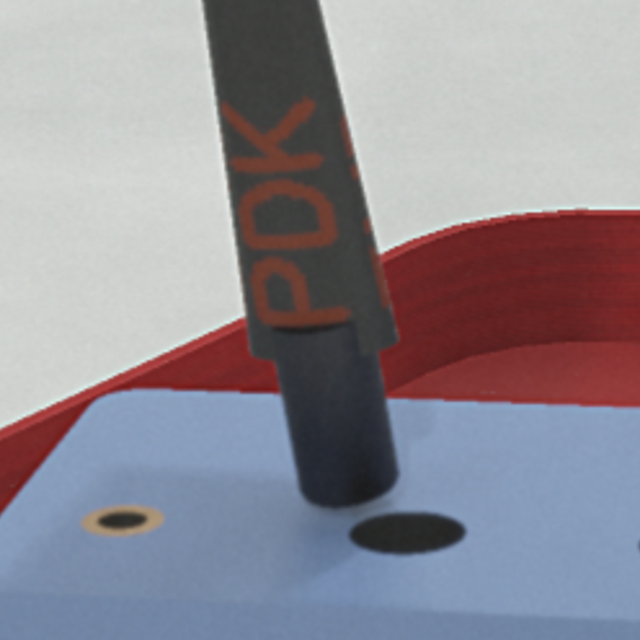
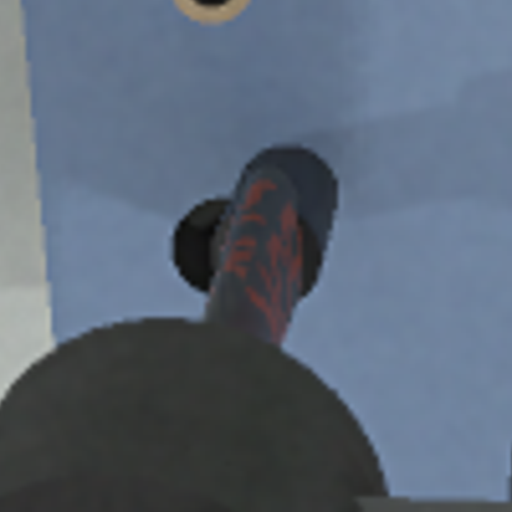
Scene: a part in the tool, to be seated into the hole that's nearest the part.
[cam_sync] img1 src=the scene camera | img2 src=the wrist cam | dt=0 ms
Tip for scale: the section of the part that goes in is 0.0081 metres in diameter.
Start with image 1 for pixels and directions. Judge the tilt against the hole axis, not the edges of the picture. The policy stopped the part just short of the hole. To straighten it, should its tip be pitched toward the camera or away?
Its tip should be pitched toward the camera.
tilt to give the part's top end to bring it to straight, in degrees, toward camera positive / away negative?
-6°
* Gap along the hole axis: 1.8 mm
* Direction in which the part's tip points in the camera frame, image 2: [0.19, -0.24, 0.95]
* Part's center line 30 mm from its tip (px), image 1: (285, 136)
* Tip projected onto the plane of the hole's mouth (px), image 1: (350, 506)
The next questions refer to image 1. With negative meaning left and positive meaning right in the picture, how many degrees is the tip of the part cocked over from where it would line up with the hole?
8°
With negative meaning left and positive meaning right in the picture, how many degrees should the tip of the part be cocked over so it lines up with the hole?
-8°
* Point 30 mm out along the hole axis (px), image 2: (231, 443)
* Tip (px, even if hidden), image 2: (288, 191)
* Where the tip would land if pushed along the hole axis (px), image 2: (287, 182)
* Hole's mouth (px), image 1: (407, 533)
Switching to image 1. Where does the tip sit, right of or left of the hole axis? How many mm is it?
Left, 4.4 mm
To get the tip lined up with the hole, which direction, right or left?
Right
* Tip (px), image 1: (350, 484)
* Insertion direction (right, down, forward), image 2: [0.05, -0.34, 0.94]
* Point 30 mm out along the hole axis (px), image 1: (398, 159)
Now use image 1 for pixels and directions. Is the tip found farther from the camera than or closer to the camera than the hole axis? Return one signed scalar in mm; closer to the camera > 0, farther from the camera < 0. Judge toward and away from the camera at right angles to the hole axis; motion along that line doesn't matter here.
-6.2
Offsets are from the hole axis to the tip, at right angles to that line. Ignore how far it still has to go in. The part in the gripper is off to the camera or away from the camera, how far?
Away from the camera, 6.2 mm.
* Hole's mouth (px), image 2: (227, 248)
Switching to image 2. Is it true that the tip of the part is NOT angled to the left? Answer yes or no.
yes
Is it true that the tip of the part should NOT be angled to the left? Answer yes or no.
no
